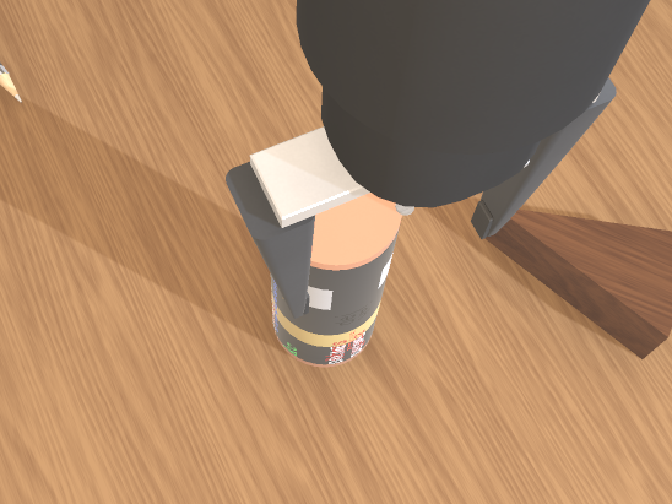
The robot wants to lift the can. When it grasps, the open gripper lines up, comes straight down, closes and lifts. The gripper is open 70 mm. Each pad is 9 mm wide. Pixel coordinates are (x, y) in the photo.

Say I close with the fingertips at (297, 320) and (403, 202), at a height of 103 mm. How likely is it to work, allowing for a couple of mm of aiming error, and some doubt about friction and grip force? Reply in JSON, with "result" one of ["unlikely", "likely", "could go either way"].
{"result": "could go either way"}
